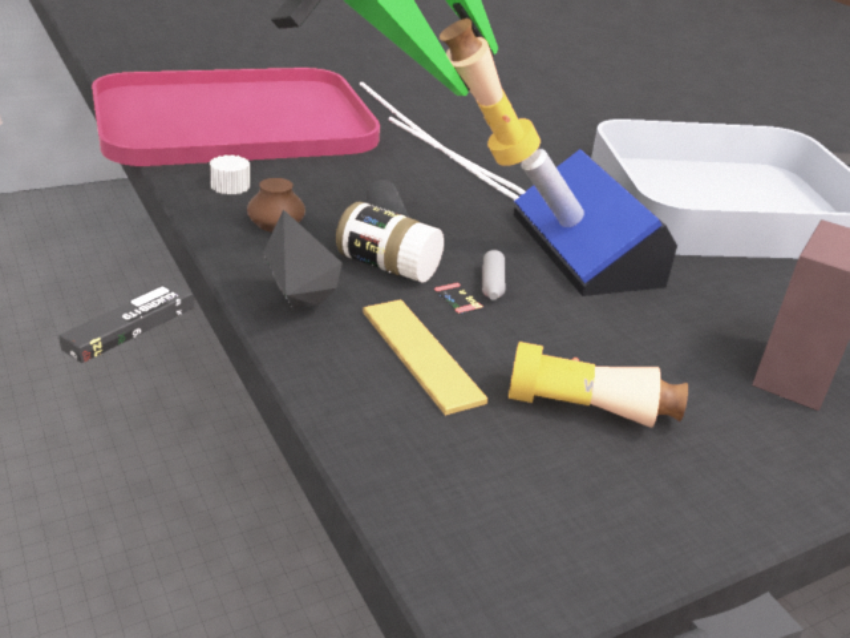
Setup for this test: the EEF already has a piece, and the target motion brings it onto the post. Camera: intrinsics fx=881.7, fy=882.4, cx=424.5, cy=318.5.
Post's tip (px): (531, 157)
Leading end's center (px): (517, 150)
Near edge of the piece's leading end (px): (524, 160)
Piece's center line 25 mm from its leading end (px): (498, 113)
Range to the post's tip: 49.2 cm
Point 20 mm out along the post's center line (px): (514, 130)
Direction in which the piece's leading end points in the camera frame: [0.47, 0.67, 0.58]
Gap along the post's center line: 8 mm
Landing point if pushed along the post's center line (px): (524, 160)
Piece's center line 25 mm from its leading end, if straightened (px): (495, 117)

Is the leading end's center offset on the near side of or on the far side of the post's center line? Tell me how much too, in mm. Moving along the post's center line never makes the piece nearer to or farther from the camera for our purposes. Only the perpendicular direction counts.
2 mm to the far side

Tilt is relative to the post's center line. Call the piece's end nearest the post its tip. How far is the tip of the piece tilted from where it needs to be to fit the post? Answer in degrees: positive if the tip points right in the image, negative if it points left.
-5.6°

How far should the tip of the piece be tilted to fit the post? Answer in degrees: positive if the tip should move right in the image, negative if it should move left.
+5.6°

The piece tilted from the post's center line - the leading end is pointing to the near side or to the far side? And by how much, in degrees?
4.0 degrees to the near side
